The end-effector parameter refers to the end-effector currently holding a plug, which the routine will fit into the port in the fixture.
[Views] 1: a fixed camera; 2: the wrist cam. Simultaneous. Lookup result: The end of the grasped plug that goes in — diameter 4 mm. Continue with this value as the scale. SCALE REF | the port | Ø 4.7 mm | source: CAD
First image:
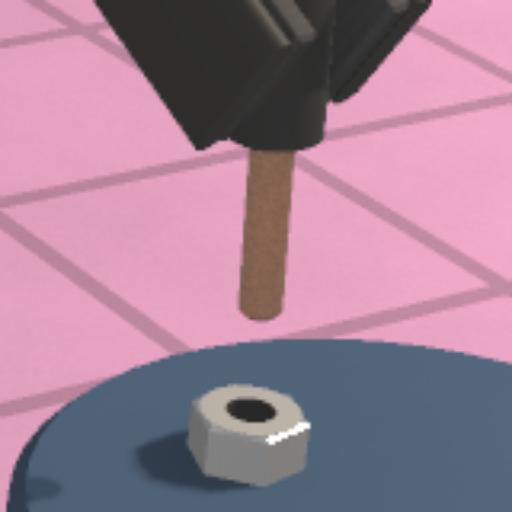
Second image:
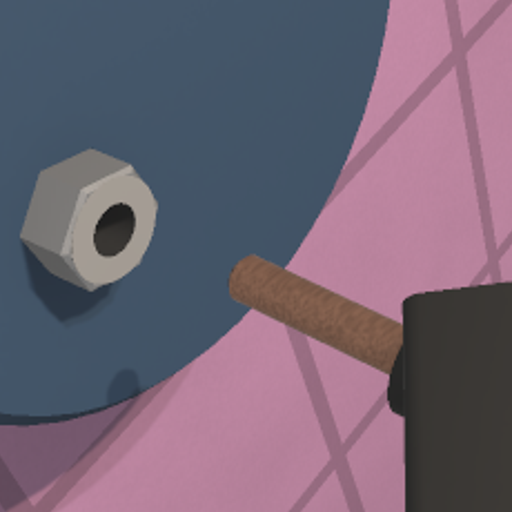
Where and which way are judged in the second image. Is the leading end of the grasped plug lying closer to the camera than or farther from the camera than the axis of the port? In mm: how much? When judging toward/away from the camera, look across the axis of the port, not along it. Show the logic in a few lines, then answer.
The second image: leading end at (239, 275), port at (114, 230)
The first image: leading end at (259, 314), port at (250, 410)
Let g be the gap along the axis, d the offset away from the second image's camera, and s the offset downward in the second image
s ≈ -0.7 mm
In the second image it looks 10.3 mm out along the axis: 0.77 g + 0.63 d = 10.3
In the first image it looks 8.7 mm out along the axis: 0.88 g - 0.45 d + 0.16 s = 8.7
Solving: g = 11.3 mm, d = 2.5 mm
Answer: 2.5 mm farther
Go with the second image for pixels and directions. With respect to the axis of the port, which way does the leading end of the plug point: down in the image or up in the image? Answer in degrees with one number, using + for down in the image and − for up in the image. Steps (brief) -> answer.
Leading end at (239, 275)
10 mm back along its center line: (338, 322)
If it were straight, that would be at (338, 317)
The difference has a component of 4.2 px down in the image
At about 12.78 px/mm, that's 4.2 / 12.78 = 0.3 mm
Its tail end leans asin(0.3 / 10) = 2° that way, so its leading end points up in the image
Answer: -2
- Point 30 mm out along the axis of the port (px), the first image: (285, 113)
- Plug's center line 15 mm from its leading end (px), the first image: (271, 163)
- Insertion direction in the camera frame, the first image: [-0.03, 0.91, 0.42]
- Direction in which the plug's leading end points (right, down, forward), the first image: [0.01, 0.91, 0.42]
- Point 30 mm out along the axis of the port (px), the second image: (412, 359)
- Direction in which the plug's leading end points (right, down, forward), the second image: [-0.84, -0.38, 0.38]
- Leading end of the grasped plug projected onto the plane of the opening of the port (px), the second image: (136, 230)
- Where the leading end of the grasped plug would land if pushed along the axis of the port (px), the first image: (247, 423)
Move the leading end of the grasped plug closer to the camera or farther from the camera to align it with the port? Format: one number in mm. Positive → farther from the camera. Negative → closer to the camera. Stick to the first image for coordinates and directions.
2.6
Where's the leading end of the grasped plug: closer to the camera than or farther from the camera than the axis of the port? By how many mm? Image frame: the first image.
2.6 mm closer
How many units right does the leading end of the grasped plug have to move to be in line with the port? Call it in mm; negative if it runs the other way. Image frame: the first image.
0.2
